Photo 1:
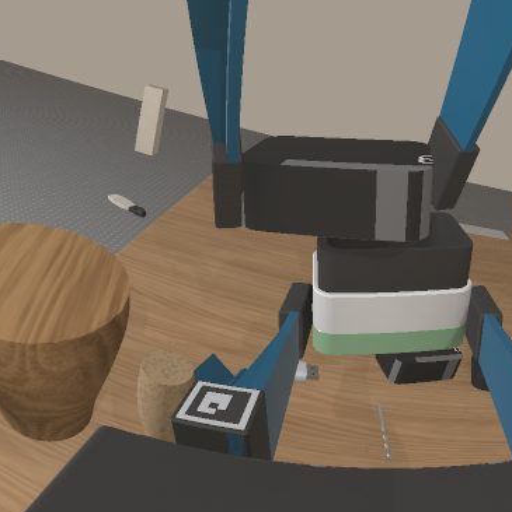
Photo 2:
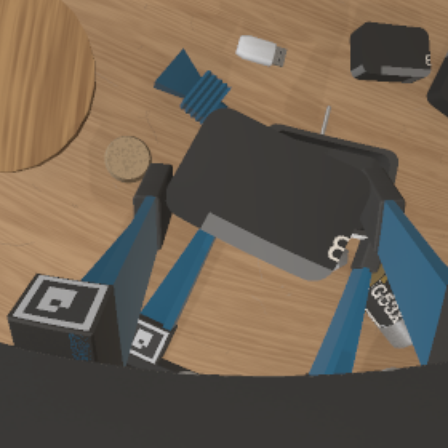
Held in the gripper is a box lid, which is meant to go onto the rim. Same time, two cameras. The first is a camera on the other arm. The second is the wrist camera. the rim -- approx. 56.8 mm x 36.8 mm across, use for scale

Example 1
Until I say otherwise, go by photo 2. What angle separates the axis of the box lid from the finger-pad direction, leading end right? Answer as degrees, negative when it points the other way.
+1.4

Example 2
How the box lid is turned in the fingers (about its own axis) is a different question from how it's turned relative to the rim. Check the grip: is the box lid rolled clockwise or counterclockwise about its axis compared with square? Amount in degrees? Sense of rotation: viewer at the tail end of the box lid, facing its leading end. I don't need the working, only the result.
Clockwise, 25.7 degrees

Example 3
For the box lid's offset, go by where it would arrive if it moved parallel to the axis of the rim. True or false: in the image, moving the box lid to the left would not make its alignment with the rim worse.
False

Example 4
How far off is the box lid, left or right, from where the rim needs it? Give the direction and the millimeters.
23.5 mm left

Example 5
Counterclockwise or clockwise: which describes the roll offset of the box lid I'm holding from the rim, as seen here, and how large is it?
Clockwise, 12.0°.

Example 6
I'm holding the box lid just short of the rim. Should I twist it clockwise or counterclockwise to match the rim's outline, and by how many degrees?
Counterclockwise, 12.0 degrees.

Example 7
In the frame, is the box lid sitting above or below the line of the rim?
Below

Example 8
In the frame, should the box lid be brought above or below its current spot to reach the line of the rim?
Above

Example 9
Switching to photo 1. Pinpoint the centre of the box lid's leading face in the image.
(339, 213)

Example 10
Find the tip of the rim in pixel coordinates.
(391, 229)

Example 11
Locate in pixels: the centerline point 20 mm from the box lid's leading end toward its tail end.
(339, 158)

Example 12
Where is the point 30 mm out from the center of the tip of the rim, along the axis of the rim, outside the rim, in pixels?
(396, 155)

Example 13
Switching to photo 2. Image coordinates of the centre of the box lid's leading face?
(267, 196)

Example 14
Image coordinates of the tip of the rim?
(324, 181)

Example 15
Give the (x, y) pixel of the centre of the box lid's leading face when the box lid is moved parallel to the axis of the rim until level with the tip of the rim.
(265, 196)

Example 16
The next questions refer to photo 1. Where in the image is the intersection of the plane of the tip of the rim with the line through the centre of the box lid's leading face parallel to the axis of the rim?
(338, 243)
